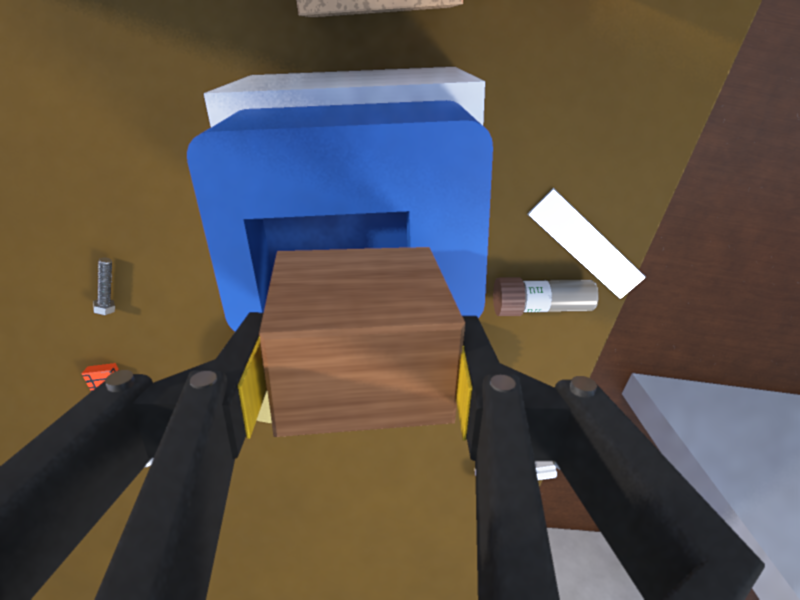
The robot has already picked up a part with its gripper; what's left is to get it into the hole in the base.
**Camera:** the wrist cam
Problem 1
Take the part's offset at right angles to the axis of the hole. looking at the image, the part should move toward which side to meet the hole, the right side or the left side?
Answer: the left side
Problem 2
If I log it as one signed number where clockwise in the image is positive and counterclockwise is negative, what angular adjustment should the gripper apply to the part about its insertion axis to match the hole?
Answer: -3°
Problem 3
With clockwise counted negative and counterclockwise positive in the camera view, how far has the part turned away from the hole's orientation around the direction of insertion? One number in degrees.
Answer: -3°
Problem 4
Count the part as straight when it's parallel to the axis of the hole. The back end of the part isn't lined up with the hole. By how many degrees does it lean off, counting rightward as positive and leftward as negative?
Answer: +5°
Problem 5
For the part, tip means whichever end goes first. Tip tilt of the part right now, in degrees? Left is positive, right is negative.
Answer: +5°
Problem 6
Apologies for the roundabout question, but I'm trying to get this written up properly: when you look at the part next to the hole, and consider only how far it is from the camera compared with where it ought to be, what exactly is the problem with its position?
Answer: It's too far from the camera
